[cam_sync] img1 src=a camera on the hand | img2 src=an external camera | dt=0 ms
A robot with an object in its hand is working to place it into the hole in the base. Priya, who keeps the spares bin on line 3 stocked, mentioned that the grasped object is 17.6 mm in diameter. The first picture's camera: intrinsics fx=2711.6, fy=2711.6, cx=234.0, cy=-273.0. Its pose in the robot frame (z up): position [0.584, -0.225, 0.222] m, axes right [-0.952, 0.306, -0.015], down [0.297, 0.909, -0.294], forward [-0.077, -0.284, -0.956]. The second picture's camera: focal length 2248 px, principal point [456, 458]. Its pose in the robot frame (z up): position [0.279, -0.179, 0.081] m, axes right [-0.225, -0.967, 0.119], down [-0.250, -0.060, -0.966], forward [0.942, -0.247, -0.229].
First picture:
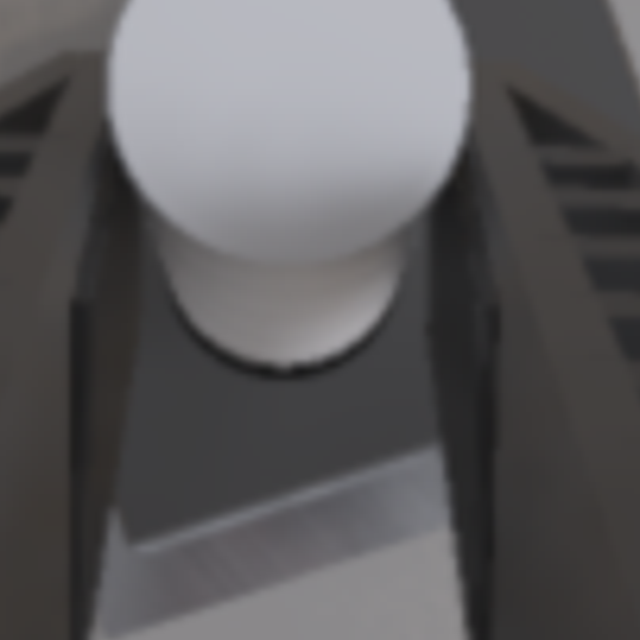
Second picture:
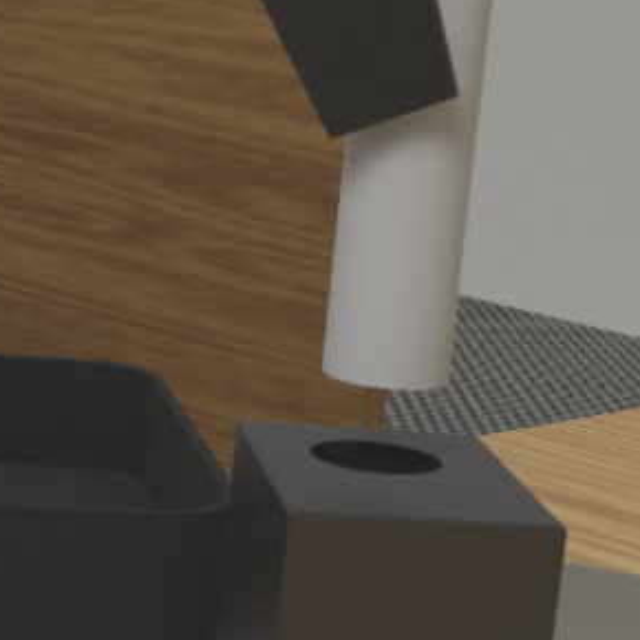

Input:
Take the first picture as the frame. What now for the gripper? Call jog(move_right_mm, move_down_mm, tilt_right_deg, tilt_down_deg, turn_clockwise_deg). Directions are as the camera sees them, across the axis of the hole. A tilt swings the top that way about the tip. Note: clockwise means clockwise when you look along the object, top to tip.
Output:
jog(0.0, 0.0, 0, 0, 0)
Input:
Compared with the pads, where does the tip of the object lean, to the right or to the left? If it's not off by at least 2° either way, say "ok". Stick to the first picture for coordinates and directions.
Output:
ok
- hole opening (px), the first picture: [282, 257]
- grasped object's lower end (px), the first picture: [283, 241]
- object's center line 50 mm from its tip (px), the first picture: [286, 143]
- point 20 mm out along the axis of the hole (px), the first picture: [283, 227]
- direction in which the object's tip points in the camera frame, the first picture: [0.01, 0.29, 0.96]
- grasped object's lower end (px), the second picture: [385, 375]
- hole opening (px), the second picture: [376, 457]
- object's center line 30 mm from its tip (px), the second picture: [409, 159]
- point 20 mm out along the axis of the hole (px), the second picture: [392, 316]
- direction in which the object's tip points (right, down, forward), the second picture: [-0.12, 0.97, 0.23]
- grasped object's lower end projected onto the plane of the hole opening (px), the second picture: [375, 457]
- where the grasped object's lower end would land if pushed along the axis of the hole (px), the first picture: [283, 258]
